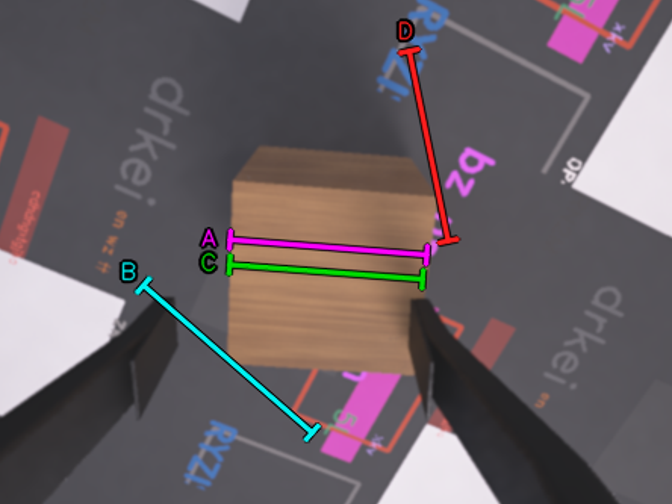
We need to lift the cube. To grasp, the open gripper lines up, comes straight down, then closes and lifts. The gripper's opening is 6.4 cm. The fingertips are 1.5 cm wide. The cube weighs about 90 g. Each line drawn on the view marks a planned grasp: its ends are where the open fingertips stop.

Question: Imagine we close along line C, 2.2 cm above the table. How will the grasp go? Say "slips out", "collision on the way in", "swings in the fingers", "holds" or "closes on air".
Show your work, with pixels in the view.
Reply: Open fingertips: [229, 264] and [422, 279]
Way in: clear.
The fingers overlap it by 3.1 cm from their tips.
Width at the pads: 5.2 cm
Once gripped, the pads press on it head-on.
Weight: about 90 g
Center of mass: [329, 249], 1.0 cm horizontally from the middle of where it's gripped
The pads can hold that.
Answer: holds
